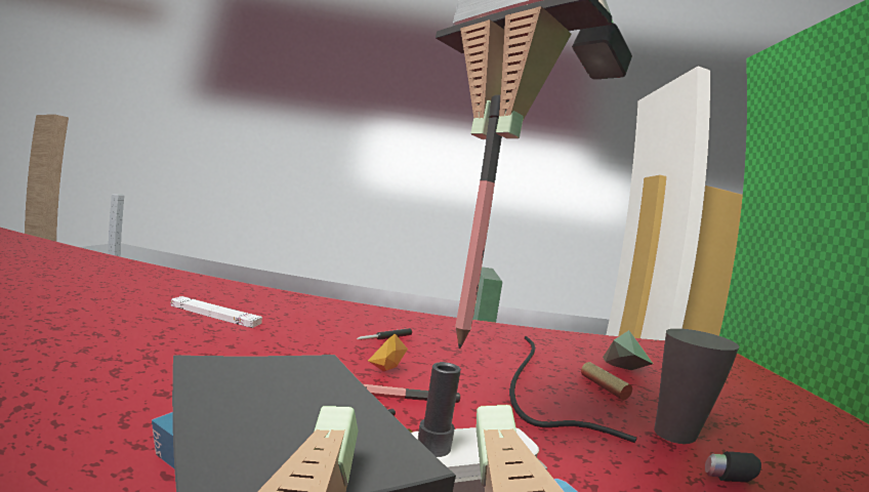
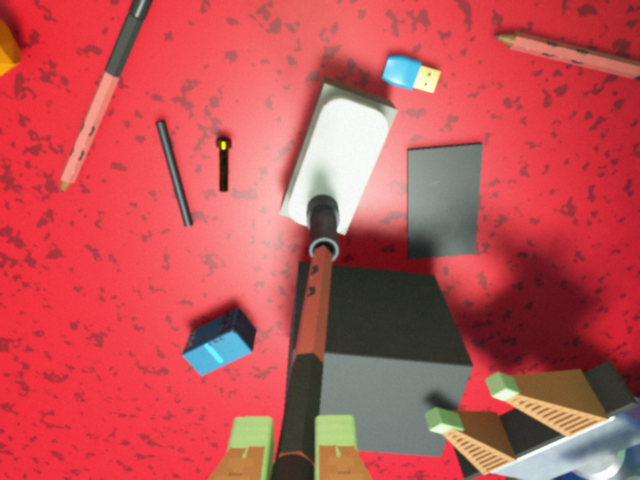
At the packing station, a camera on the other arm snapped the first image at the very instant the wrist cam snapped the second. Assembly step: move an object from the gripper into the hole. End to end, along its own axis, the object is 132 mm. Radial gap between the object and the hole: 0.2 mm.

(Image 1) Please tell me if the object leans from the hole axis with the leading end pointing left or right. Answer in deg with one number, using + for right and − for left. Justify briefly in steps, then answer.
Leading end at (459, 348)
50 mm back along its center line: (476, 250)
If it were straight, that would be at (474, 250)
The difference has a component of 2.1 px right
At about 2.04 px/mm, that's 2.1 / 2.04 = 1.0 mm
Its tail end leans asin(1.0 / 50) = 1° that way, so its leading end points left
=> -1
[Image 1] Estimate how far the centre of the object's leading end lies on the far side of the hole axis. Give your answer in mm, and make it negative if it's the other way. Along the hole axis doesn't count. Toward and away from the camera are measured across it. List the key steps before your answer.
Image 1: leading end at (459, 348), hole at (446, 366)
Image 2: leading end at (323, 246), hole at (324, 251)
Let g be the gap along the axis, d the offset away from image 1's camera, and s the offset to the right in image 1
s ≈ 4.9 mm
In image 1 it looks 10.0 mm out along the axis: 0.94 g + 0.35 d = 10.0
In image 2 it looks -2.2 mm out along the axis: 0.49 g - 0.63 d - 0.6 s = -2.2
Solving: g = 8.6 mm, d = 5.5 mm
=> +5.5
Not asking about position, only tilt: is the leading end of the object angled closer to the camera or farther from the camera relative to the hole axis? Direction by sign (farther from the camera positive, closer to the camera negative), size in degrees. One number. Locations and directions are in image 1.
-7
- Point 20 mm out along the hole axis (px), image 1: (452, 328)
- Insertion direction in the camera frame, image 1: [-0.14, 0.99, 0.08]
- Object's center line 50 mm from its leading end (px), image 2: (316, 302)
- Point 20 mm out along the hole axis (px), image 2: (324, 273)
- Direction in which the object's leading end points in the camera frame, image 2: [0.07, -0.36, 0.93]
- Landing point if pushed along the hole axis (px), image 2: (323, 237)
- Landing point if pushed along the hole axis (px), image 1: (456, 364)
